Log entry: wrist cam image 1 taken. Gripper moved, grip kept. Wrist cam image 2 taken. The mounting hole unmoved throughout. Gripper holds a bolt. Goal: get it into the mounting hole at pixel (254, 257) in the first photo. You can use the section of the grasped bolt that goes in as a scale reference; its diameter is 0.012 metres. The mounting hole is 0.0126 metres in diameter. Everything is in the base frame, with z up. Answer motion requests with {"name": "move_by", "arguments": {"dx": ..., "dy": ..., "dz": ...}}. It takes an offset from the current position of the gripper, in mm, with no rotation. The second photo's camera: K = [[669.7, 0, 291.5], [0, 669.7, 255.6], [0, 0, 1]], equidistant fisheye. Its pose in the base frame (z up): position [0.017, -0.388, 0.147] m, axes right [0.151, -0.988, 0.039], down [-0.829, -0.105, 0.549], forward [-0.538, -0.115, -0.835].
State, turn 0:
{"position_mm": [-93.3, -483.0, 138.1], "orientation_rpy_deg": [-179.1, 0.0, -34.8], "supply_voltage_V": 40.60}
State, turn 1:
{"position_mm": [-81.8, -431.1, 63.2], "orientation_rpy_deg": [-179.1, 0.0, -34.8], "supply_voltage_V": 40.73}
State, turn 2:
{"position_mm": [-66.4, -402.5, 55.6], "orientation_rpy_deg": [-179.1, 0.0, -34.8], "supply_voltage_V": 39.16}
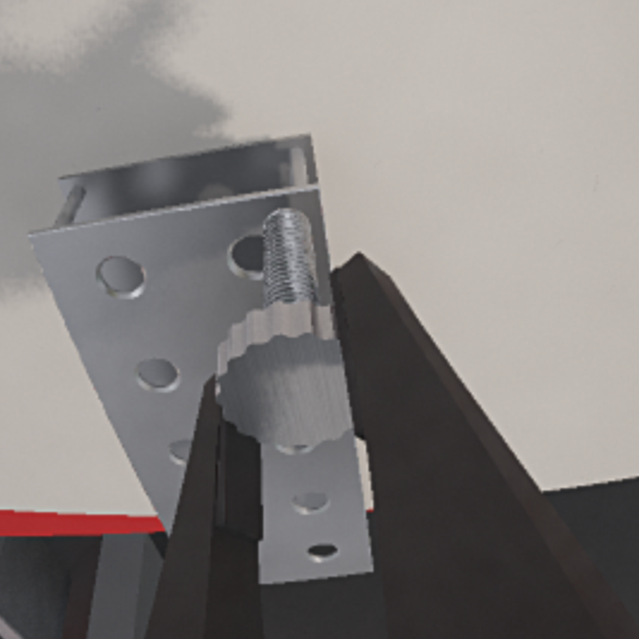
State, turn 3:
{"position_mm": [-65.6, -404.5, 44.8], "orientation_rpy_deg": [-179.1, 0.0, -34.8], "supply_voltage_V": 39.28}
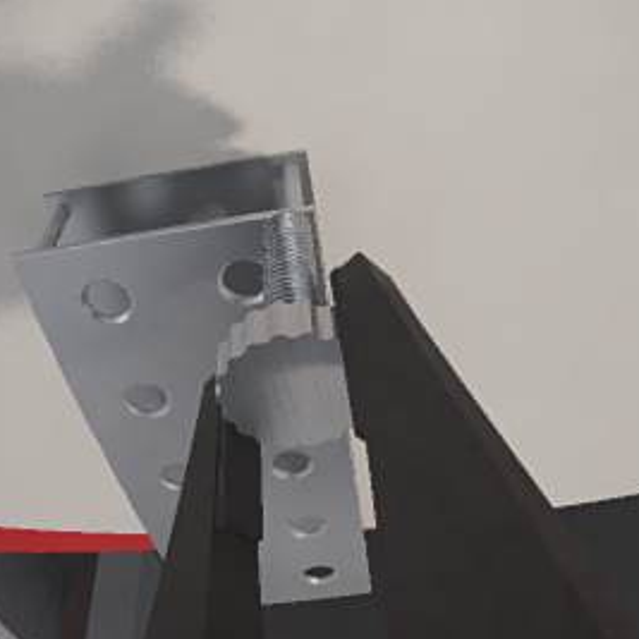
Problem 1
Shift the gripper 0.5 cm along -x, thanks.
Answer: {"name": "move_by", "arguments": {"dx": -5.0, "dy": 0.0, "dz": 0.0}}
